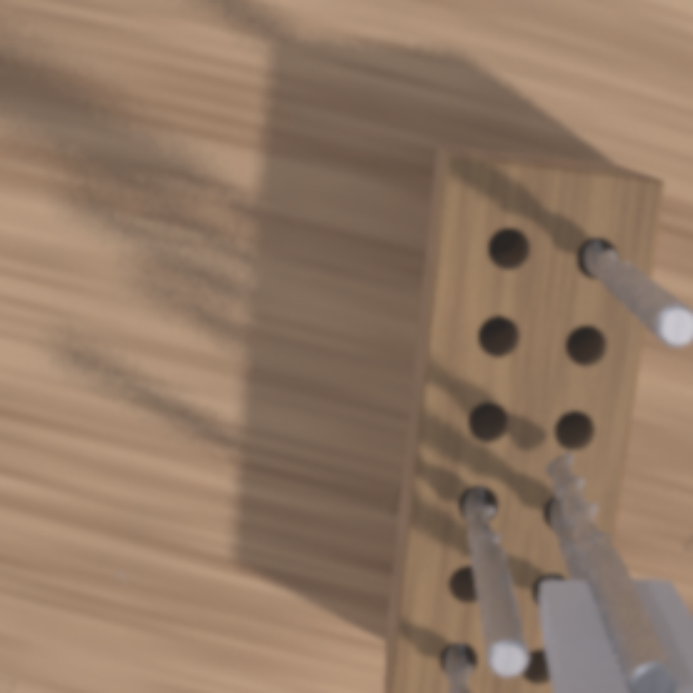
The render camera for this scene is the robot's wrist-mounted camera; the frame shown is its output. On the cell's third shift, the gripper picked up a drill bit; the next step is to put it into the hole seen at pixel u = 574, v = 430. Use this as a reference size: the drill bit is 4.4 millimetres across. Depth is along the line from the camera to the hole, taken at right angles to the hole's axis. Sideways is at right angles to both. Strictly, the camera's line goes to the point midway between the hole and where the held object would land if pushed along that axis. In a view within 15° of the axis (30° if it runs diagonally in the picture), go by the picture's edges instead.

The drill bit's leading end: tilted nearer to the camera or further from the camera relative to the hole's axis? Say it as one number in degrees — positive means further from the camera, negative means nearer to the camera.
0
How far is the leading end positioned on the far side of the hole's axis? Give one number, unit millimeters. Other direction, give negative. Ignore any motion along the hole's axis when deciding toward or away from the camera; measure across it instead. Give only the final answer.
2.0
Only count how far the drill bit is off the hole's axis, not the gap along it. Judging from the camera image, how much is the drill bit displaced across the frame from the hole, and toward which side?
3.9 mm toward the left
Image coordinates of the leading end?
(559, 463)
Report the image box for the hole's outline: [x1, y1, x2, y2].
[553, 410, 595, 450]
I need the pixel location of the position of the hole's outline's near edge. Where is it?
(565, 412)
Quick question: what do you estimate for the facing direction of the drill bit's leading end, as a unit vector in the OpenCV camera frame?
[0.00, -0.29, 0.96]
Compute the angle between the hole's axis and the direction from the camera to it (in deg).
17°
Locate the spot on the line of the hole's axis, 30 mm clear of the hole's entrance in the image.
(608, 496)
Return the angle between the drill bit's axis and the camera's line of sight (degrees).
18°
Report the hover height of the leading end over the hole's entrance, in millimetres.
4.5 mm
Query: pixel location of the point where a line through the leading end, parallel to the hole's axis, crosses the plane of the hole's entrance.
(555, 454)
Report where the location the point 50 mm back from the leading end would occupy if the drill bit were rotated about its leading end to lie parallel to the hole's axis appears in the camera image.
(618, 602)
